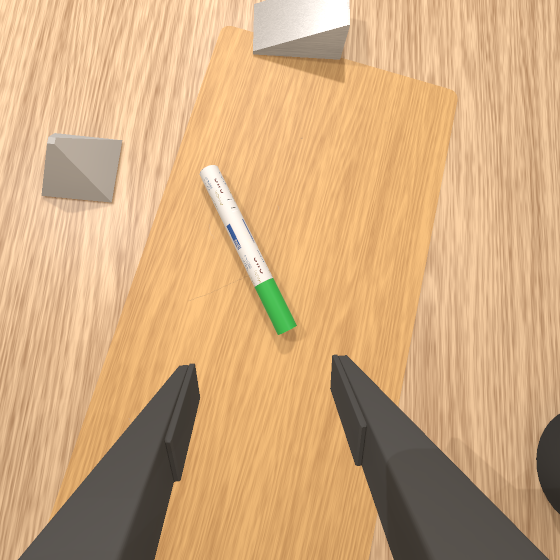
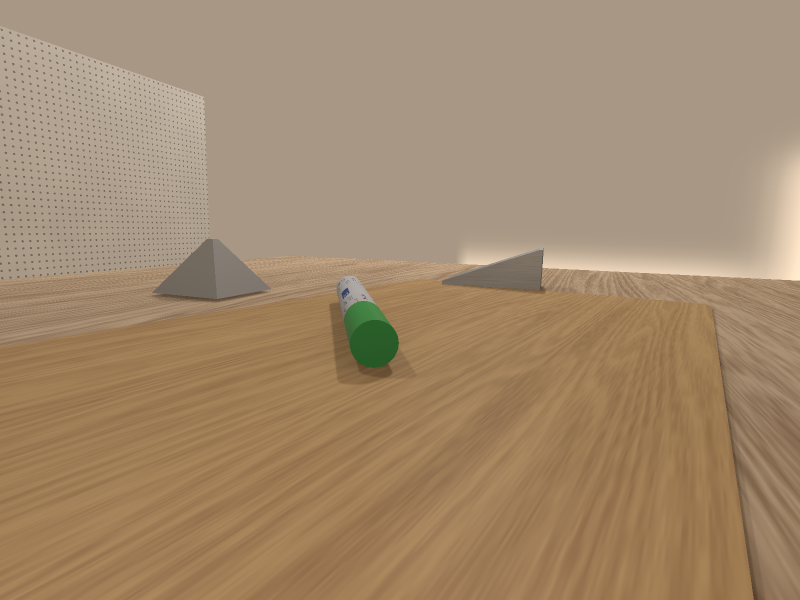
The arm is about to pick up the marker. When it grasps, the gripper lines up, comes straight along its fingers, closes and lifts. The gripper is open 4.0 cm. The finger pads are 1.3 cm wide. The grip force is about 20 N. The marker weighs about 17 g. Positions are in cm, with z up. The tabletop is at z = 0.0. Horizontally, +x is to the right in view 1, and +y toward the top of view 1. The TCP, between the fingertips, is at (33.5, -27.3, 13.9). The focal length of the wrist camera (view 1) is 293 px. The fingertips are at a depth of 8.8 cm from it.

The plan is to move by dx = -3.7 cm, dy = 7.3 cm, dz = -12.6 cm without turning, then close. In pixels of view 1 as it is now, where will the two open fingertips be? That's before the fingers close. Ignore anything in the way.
(188, 247) and (241, 245)

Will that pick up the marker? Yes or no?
No

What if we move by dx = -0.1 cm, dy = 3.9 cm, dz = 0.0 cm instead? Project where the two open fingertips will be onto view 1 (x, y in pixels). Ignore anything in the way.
(199, 250) and (324, 246)

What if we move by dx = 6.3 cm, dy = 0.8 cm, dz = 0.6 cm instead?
(411, 351) and (540, 344)

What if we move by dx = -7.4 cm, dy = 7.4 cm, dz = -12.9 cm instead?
(139, 245) and (193, 243)

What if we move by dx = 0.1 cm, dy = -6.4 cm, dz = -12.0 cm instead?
(235, 443) and (294, 438)
